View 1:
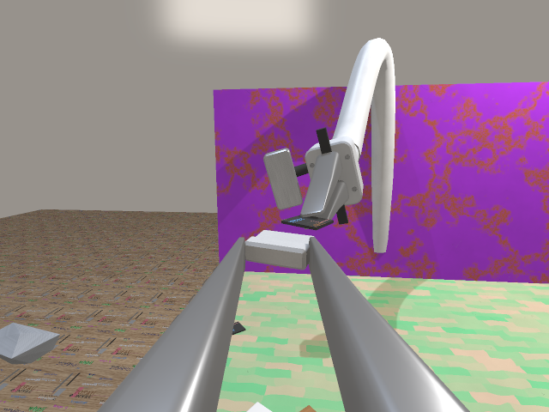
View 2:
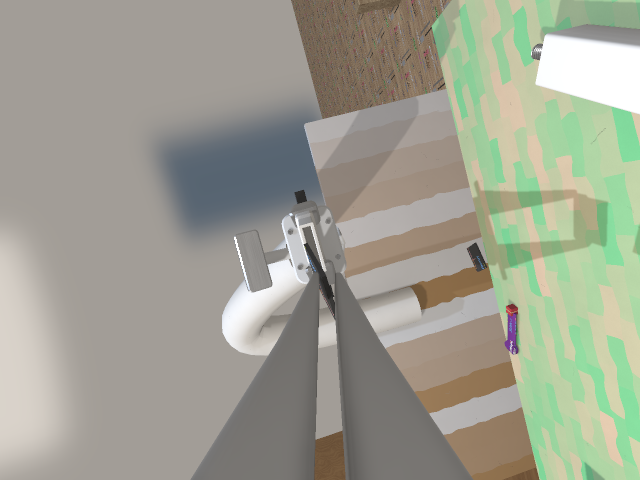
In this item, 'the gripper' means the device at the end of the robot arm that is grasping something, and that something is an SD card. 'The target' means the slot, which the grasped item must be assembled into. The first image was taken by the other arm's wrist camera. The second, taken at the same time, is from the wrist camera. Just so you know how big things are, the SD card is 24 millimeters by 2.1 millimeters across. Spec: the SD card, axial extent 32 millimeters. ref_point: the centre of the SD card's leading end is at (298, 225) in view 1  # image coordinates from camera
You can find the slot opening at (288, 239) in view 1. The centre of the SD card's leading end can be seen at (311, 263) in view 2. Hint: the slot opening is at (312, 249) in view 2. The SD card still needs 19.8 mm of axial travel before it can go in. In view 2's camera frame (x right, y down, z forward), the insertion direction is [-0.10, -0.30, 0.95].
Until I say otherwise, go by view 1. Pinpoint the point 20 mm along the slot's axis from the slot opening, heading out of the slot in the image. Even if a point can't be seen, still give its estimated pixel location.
(297, 228)
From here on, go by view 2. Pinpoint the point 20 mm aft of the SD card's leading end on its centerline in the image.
(323, 284)
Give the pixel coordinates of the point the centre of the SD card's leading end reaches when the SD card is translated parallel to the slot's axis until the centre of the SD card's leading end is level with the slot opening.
(309, 250)
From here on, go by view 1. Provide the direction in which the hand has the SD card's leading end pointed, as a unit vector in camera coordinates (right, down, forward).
[-0.50, 0.09, -0.86]
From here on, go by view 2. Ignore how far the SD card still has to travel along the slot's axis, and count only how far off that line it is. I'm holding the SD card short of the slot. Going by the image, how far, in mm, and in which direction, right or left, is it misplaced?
2.2 mm, left
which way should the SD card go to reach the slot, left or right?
right
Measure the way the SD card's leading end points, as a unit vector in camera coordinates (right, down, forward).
[-0.27, -0.41, 0.87]
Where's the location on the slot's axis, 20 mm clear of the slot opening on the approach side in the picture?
(316, 262)
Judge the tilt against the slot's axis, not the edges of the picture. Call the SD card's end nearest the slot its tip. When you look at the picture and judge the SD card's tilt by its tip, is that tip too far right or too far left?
The tip is too far left.
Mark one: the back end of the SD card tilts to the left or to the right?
right
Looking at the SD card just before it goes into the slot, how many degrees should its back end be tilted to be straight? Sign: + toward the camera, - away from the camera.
+9°
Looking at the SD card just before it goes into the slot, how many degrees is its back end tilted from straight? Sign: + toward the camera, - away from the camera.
-9°
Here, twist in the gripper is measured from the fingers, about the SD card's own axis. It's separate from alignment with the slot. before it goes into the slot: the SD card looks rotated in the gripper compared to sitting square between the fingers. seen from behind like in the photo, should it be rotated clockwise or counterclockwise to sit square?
clockwise
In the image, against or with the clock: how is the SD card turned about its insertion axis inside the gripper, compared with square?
against the clock
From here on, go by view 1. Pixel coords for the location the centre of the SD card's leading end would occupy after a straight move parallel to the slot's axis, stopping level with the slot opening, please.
(288, 235)
